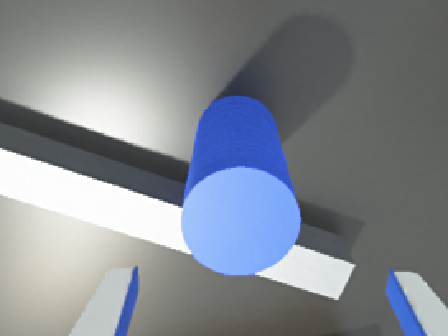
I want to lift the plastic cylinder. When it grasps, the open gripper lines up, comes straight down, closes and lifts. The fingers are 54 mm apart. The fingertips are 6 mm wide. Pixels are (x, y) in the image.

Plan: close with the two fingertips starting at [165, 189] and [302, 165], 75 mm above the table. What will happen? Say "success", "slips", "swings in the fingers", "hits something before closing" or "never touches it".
success
